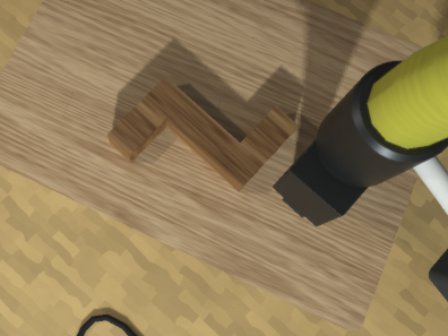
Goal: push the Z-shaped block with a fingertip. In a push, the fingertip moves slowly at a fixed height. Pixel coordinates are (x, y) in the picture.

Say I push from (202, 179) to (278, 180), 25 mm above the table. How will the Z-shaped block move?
It slides, and turns counterclockwise by about 15° (seen from above).
